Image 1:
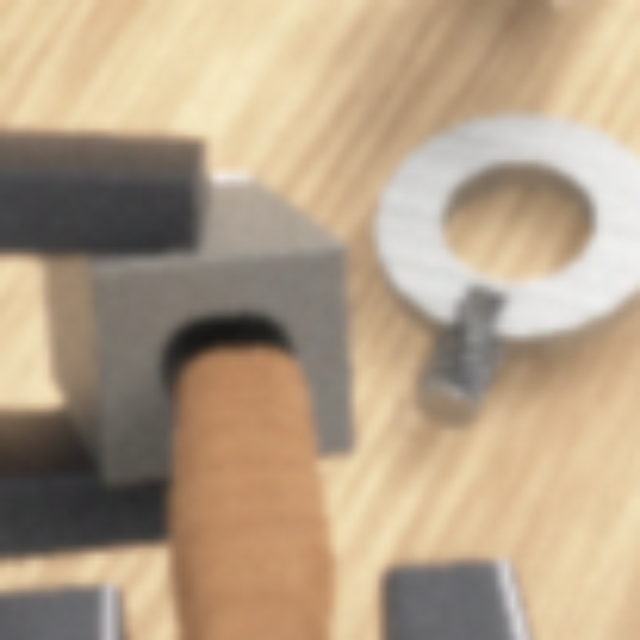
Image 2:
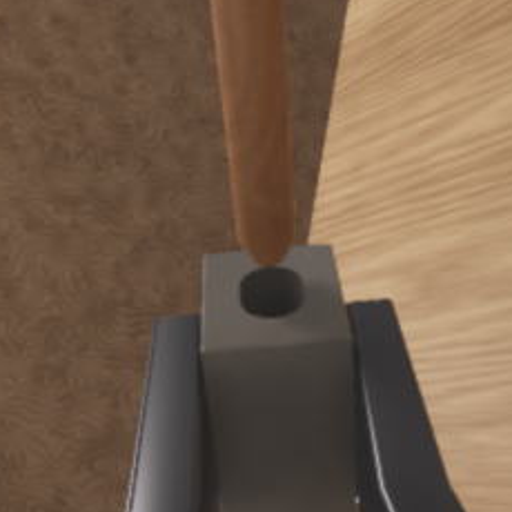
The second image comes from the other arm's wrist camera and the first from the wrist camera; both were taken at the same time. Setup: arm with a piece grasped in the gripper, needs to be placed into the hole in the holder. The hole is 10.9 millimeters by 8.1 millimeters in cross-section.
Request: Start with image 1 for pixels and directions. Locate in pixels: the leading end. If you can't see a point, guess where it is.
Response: (241, 381)

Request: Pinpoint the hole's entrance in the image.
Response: (228, 363)

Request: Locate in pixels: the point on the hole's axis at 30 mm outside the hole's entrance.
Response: (316, 464)

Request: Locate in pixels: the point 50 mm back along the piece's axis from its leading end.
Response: (254, 603)

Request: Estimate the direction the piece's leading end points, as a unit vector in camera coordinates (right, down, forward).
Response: [-0.05, -0.21, 0.98]

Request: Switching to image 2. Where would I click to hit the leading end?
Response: (268, 250)

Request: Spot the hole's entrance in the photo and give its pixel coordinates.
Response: (271, 291)

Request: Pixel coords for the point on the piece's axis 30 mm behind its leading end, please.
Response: (249, 27)

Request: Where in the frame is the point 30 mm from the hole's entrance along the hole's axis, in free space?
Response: (253, 62)

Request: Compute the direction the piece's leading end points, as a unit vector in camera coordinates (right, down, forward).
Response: [0.04, 0.75, 0.66]

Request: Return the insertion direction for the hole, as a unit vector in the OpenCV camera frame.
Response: [0.05, 0.86, 0.51]

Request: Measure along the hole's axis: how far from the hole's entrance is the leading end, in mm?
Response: 6.3 mm

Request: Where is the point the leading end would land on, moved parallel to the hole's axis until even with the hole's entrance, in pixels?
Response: (271, 292)

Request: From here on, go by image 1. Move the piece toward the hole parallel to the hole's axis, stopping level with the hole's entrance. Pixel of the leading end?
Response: (225, 363)

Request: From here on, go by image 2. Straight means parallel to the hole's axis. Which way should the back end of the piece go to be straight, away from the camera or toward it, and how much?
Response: Away from the camera, 11 degrees.

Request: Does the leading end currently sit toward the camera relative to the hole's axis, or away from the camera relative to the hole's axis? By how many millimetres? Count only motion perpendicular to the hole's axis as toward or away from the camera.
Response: Toward, 0.2 mm

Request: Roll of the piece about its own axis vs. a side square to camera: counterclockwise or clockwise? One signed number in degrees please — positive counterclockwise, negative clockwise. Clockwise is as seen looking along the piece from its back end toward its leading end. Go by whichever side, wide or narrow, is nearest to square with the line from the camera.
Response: 0

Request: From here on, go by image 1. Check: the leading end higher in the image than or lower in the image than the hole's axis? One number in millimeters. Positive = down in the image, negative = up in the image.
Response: 0.0
